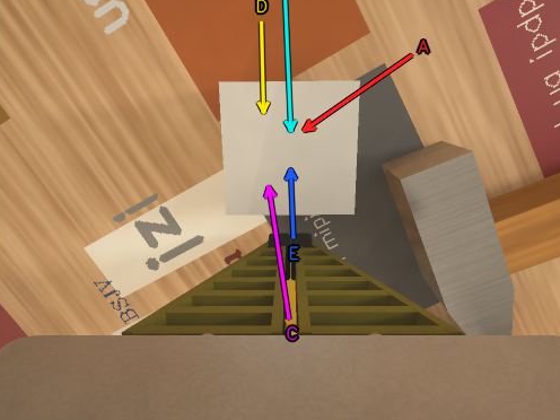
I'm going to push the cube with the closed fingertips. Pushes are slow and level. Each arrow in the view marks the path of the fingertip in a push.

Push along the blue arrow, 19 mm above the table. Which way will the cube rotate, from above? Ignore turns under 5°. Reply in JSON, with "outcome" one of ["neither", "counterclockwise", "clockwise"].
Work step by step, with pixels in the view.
The push goes from (293, 237) to (290, 169).
In the view, it goes mostly up.
The center of mass is at (289, 142).
The push's line passes through the center of mass.
Pushing up, through the center of mass, slides it with almost no turn.
Answer: {"outcome": "neither"}
